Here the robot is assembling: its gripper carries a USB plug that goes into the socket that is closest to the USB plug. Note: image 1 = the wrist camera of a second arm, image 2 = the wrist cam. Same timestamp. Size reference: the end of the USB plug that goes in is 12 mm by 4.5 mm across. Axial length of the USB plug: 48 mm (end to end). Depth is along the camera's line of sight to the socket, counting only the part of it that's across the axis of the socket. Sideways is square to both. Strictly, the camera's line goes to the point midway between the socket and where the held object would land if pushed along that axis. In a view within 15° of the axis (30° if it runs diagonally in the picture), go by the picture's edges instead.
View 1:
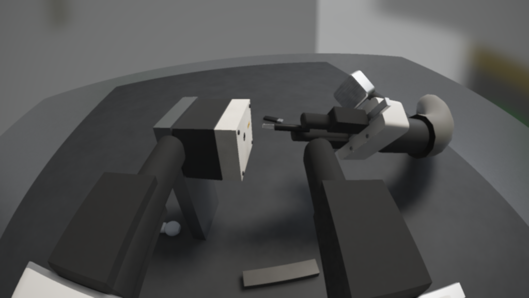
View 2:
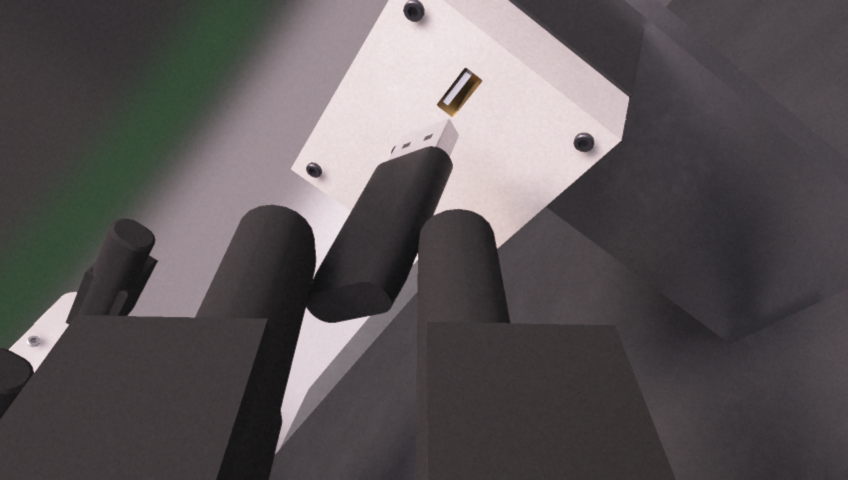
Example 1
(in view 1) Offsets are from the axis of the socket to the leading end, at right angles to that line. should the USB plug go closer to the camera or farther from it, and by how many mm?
farther from the camera, 2.2 mm
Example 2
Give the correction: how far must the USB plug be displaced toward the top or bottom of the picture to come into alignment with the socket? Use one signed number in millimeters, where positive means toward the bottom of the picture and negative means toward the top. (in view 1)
-0.7 mm
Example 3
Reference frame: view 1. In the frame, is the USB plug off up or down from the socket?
down
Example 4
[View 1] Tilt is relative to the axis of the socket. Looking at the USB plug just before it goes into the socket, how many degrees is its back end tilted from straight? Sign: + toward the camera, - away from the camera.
-3°
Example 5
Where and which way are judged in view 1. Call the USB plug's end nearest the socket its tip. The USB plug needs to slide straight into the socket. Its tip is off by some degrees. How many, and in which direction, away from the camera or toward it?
3 degrees, toward the camera.
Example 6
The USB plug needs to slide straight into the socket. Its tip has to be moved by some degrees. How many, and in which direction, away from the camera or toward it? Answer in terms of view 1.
3 degrees, away from the camera.
